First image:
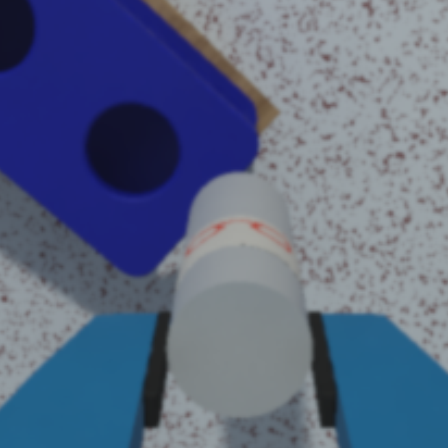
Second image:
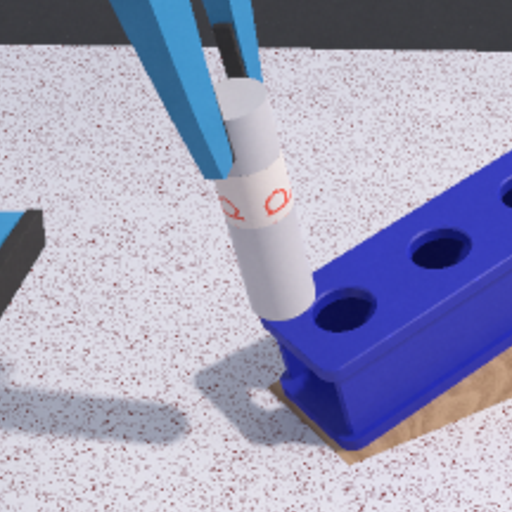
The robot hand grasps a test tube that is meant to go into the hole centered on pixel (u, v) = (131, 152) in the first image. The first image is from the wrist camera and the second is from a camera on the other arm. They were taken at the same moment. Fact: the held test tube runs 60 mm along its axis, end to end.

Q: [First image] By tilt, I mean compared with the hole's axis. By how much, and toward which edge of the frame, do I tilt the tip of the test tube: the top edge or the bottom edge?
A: 2° toward the top edge
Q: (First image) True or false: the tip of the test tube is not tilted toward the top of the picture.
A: True
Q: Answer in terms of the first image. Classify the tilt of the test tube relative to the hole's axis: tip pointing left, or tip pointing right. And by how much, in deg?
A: 0°
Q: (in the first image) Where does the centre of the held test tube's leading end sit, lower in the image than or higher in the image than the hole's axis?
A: Lower
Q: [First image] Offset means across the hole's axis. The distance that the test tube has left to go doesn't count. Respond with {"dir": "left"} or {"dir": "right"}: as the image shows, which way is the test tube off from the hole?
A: {"dir": "right"}
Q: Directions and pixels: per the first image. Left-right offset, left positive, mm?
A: -19 mm
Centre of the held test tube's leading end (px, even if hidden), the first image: (239, 221)
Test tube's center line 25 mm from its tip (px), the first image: (239, 264)
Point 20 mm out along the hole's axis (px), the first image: (120, 178)
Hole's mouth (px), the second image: (343, 308)
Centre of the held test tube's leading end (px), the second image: (283, 300)
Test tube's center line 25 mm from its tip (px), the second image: (262, 222)
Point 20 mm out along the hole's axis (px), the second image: (328, 251)
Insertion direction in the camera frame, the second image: [0.19, 0.75, 0.64]
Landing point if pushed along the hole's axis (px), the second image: (301, 360)
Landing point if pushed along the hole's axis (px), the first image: (239, 189)
